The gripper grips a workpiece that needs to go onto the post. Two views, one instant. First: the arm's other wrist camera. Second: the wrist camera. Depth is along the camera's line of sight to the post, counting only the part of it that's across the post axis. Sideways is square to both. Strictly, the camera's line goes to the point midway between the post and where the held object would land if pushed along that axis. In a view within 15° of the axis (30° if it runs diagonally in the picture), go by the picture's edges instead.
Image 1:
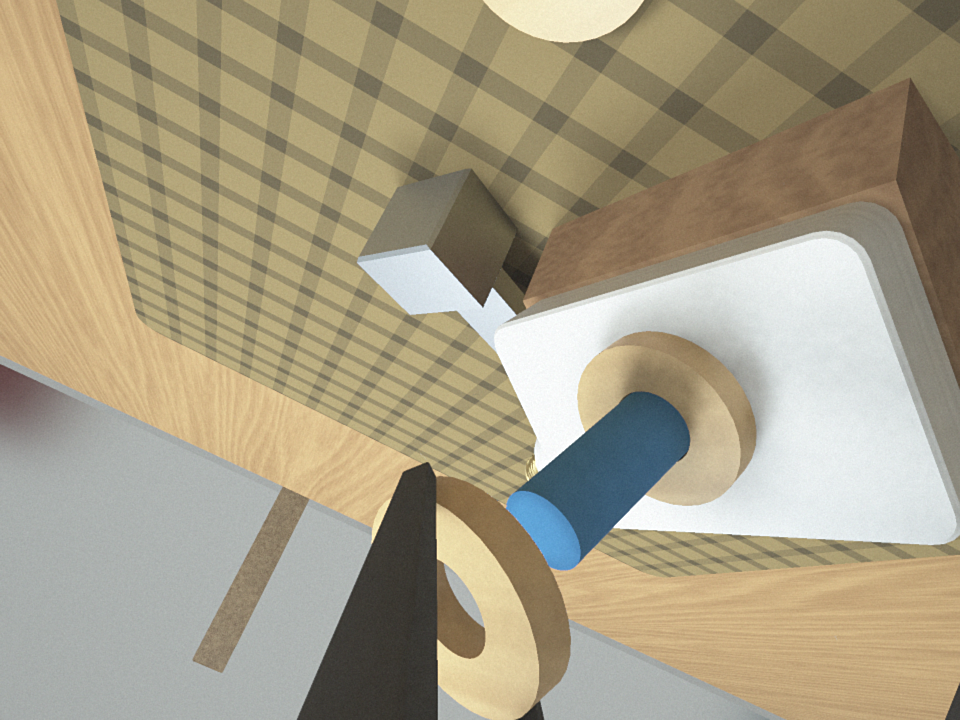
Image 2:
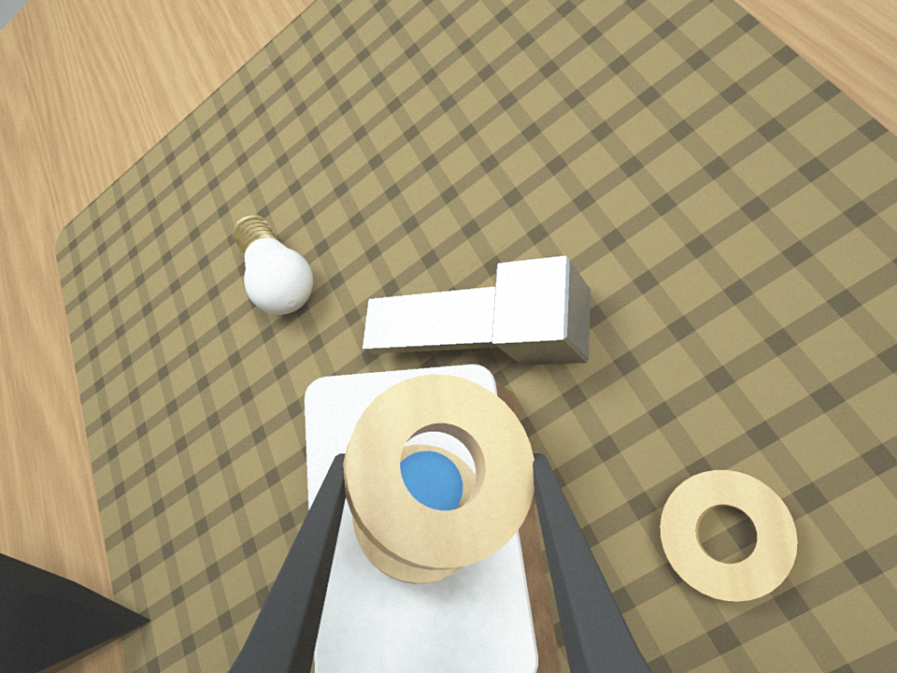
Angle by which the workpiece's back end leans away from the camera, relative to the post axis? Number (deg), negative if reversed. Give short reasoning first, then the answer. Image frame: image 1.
If it were straight, the workpiece would be seen about 63° from end-on
It's seen about 58° from end-on
Its back end leans 63 - 58 = 5° nearer to the camera, so its leading end points further from the camera
Final answer: -5

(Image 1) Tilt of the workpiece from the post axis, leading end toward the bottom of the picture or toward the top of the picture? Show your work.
Leading end at (479, 584)
10 mm back along its center line: (428, 619)
If it were straight, that would be at (431, 628)
The difference has a component of 8.4 px toward the top of the picture
At about 7.4 px/mm, that's 8.4 / 7.4 = 1.1 mm
Its back end leans asin(1.1 / 10) = 6° that way, so its leading end points toward the bottom of the picture
Final answer: down

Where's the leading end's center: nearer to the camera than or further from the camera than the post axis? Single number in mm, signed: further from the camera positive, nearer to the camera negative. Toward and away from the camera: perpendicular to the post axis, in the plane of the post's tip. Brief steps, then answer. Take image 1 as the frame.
Leading end at (479, 584), post at (541, 531)
Gap along the axis ≈ 14.8 mm
Pushed straight on, it lands at (540, 527)
Its miss has a component of 2.0 px nearer to the camera
Scale that way ≈ 3.4 px/mm
Offset = 2.0 / 3.4 = 0.6 mm
Final answer: -0.6
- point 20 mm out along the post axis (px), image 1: (456, 611)
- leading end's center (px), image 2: (435, 472)
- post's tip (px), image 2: (427, 486)
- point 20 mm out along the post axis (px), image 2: (432, 465)
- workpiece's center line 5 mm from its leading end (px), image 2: (441, 467)
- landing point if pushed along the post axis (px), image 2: (431, 487)
